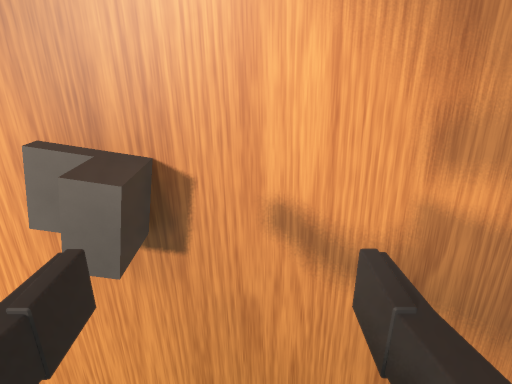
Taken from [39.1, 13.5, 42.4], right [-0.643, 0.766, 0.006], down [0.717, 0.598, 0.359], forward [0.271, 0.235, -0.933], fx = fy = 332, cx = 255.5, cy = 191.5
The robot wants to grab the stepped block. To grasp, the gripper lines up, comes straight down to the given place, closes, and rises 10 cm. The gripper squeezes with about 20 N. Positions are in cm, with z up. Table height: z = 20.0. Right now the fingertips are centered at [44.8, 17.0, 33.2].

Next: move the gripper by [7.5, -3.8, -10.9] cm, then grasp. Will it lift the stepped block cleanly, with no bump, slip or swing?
Yes.
